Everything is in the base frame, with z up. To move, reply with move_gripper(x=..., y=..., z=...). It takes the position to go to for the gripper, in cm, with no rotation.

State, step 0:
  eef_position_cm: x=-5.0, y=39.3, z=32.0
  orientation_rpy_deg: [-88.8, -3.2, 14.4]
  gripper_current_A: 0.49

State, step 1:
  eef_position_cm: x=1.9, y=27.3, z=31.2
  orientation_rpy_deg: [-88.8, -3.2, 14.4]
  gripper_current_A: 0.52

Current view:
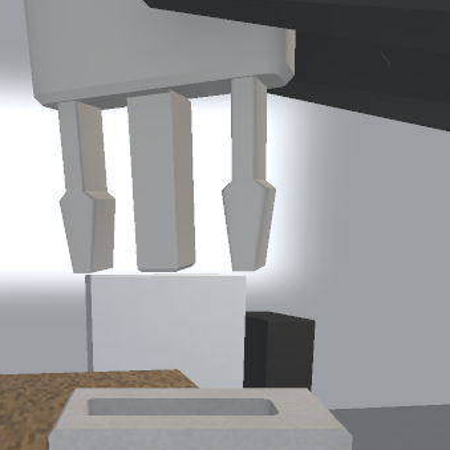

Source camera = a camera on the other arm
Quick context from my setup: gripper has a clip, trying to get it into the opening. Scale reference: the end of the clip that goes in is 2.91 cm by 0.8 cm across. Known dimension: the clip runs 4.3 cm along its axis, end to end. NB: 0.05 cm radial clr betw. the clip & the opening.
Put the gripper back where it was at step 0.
move_gripper(x=-5.0, y=39.3, z=32.0)
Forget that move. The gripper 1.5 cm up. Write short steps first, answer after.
Now at x=1.9, y=27.3, z=31.2
Move by x=0.0, y=0.0, z=1.5
x: 1.9 + 0.0 = 1.9
y: 27.3 + 0.0 = 27.3
z: 31.2 + 1.5 = 32.7
Answer: move_gripper(x=1.9, y=27.3, z=32.7)
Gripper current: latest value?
0.52 A
